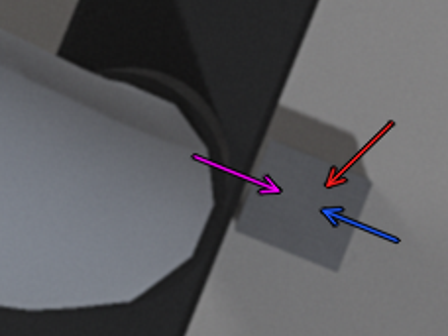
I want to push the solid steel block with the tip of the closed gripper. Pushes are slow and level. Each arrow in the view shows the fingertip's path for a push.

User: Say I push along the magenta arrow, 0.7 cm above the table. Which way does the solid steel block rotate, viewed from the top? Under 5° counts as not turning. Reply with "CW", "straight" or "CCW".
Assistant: straight
